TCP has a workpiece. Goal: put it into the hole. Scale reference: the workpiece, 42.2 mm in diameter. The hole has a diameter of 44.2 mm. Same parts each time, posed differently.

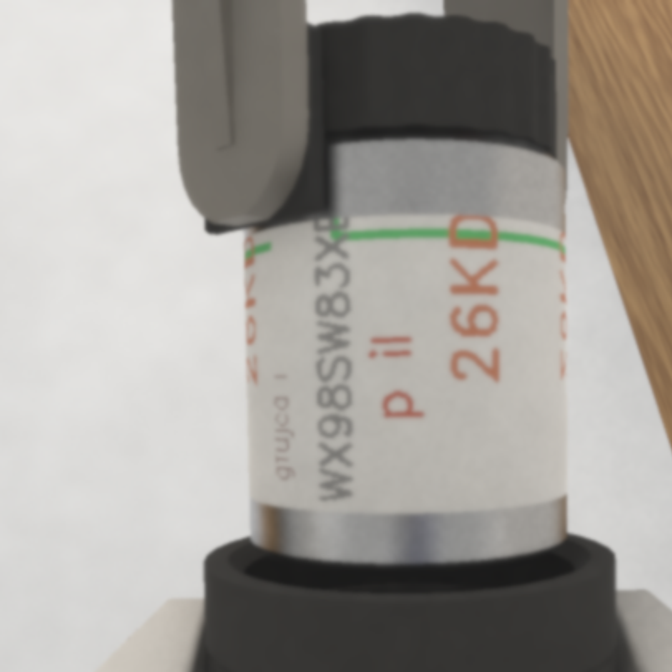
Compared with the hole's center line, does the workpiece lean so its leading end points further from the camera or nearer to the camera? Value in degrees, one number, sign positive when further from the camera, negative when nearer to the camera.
0

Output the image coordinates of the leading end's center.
(408, 545)

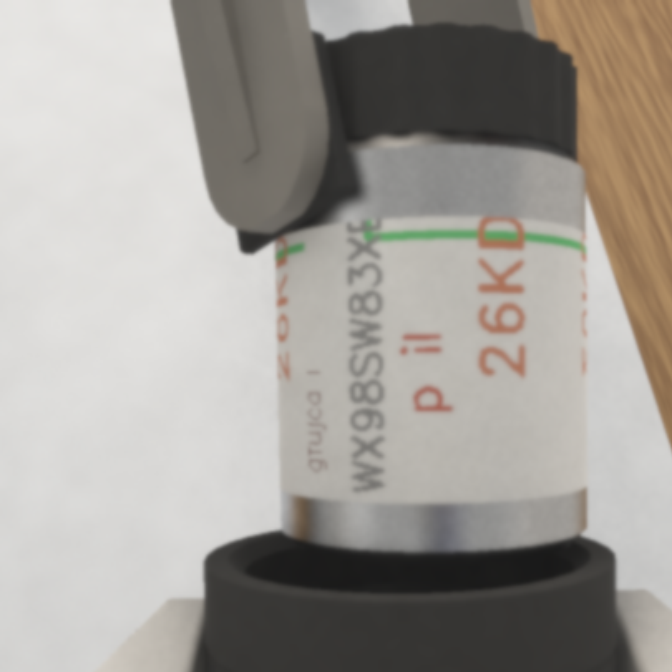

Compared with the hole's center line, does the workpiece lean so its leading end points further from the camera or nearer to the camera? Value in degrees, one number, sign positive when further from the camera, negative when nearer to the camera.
0

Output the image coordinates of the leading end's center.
(432, 536)
